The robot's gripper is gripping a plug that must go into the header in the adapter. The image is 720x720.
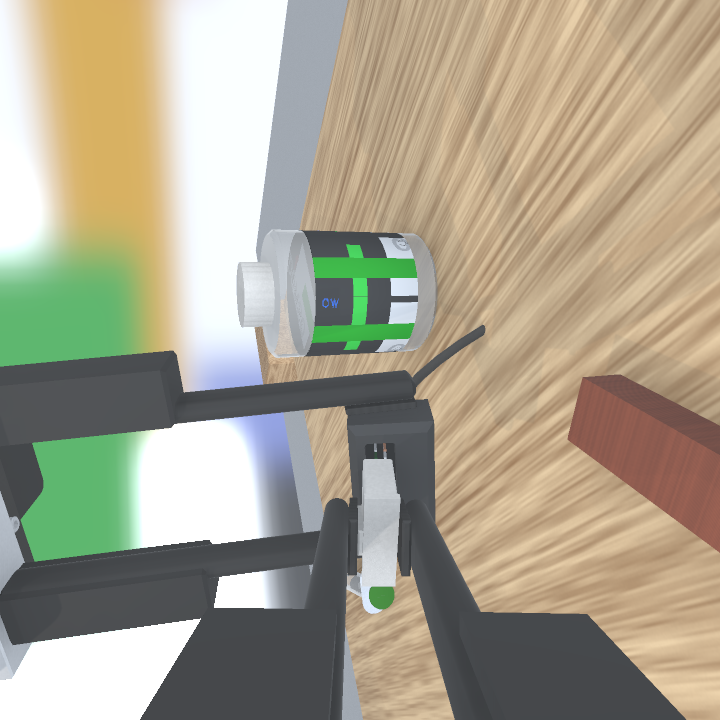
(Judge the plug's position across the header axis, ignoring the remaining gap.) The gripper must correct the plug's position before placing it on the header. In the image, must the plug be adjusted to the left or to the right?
To the right
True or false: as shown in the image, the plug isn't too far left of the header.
False
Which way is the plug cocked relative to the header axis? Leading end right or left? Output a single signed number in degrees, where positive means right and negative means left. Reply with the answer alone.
-1
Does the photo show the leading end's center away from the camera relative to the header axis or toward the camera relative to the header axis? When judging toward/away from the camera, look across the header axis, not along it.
away
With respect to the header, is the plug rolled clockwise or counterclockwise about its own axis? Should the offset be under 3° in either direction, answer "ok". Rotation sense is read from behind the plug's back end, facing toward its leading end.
clockwise
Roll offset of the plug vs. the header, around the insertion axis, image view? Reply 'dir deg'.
cw 5
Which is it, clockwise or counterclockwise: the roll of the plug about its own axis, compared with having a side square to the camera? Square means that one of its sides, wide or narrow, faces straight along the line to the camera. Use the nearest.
clockwise
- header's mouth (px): (382, 482)
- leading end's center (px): (376, 496)
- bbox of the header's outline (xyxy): [364, 442, 398, 519]
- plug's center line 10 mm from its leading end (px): (378, 520)
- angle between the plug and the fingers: 21°
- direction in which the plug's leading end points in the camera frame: [-0.02, -0.35, 0.94]
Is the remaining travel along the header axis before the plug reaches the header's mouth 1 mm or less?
no
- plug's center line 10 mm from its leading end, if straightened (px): (377, 520)
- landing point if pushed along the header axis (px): (375, 487)
